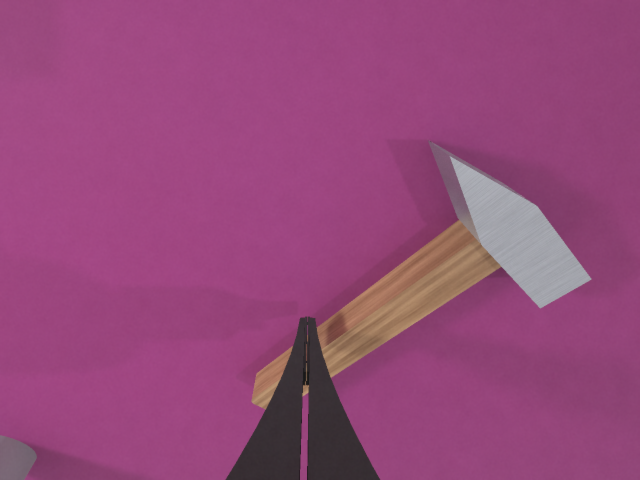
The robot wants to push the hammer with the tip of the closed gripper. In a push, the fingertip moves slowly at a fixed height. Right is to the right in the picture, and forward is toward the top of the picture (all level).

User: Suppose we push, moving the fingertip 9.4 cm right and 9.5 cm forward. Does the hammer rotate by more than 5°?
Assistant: Yes

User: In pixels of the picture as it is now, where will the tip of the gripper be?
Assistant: (591, 112)

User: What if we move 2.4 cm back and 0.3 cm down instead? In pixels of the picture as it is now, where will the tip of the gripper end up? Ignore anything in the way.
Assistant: (308, 351)

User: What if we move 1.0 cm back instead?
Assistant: (307, 337)
